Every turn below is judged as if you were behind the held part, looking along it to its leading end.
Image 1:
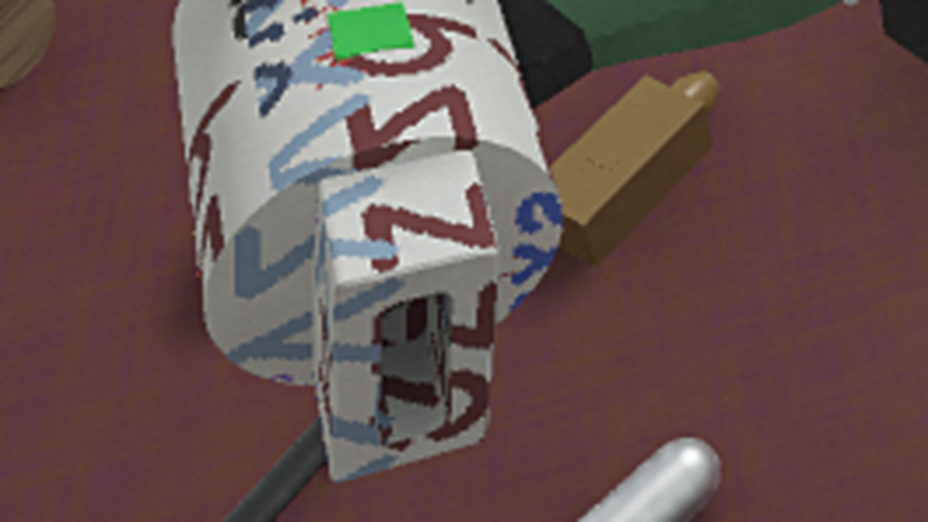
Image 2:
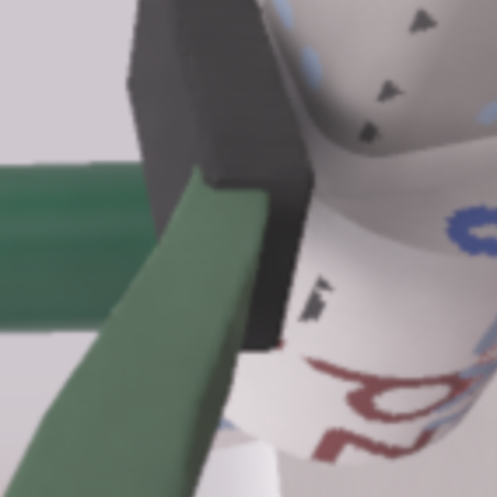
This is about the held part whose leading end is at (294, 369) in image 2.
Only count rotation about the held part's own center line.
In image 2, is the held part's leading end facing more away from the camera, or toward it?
Away
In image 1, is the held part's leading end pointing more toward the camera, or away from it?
Toward
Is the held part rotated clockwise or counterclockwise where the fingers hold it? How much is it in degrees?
Counterclockwise, 14°
